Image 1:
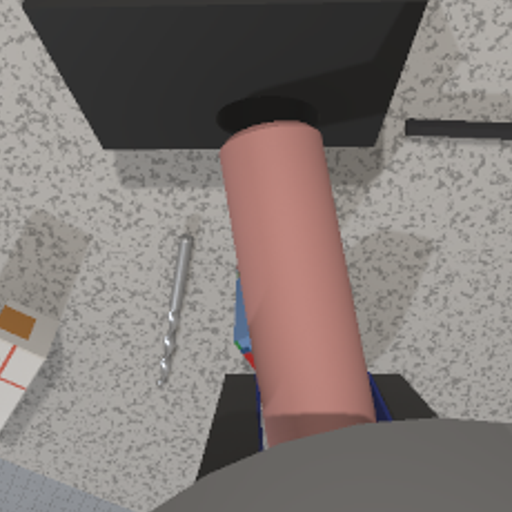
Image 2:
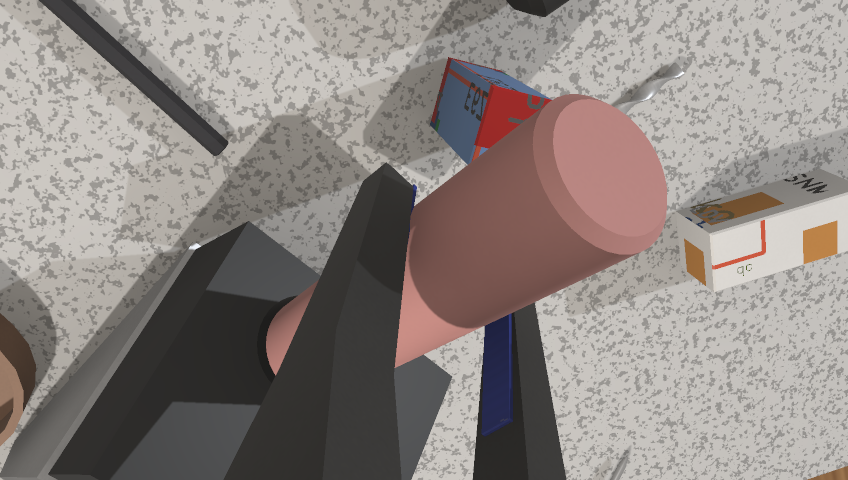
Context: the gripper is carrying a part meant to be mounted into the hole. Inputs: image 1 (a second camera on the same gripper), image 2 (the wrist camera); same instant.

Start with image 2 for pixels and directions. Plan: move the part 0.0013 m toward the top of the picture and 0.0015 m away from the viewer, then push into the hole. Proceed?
No. Swing the part's tail end 9° toward the bottom of the picture and 5° away from the viewer, pivoting on its tip. Then make that move, and slide it straight in.
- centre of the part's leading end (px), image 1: (268, 138)
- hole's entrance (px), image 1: (268, 119)
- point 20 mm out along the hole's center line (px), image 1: (268, 193)
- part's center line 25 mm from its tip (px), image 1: (286, 234)
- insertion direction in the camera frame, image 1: [0.00, -0.97, 0.22]
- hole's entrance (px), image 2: (304, 346)
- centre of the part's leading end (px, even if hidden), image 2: (312, 349)
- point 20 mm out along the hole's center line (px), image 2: (345, 336)
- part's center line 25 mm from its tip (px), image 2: (356, 322)
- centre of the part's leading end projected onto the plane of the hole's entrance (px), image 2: (300, 352)
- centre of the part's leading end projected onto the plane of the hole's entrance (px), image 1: (268, 116)
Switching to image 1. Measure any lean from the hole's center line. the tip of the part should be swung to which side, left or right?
right
